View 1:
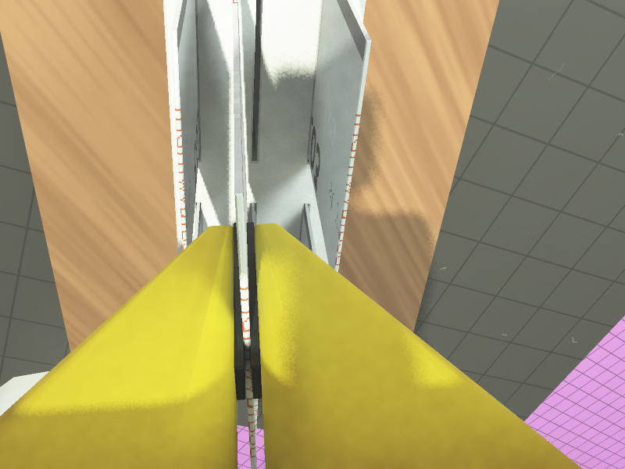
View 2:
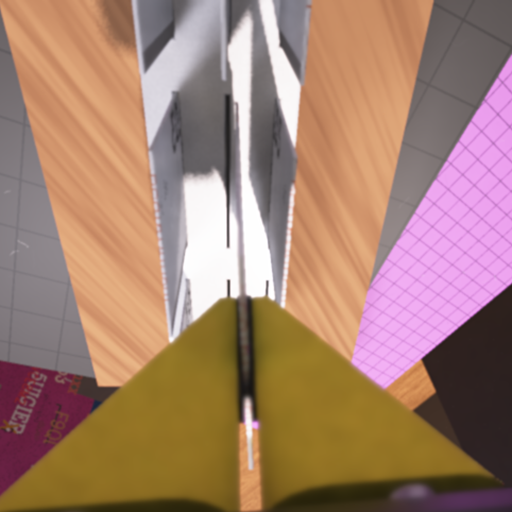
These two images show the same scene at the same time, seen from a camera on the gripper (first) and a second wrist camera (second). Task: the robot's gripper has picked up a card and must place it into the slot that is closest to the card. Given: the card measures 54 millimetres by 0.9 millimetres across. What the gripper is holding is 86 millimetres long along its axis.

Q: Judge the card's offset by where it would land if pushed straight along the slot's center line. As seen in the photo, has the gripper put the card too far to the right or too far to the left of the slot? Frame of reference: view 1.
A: It has put it too far to the left.

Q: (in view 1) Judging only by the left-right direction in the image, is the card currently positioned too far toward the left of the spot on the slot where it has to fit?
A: Yes

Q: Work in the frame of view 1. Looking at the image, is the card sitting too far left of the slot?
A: Yes

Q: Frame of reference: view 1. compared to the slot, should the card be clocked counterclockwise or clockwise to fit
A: clockwise

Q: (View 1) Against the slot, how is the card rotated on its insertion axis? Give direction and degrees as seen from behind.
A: Anticlockwise 3°

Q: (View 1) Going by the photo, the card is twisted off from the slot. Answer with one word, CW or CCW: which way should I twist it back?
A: CW

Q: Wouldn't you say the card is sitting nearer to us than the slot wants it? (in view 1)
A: No

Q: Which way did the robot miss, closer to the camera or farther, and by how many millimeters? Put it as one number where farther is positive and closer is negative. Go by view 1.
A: +1 mm
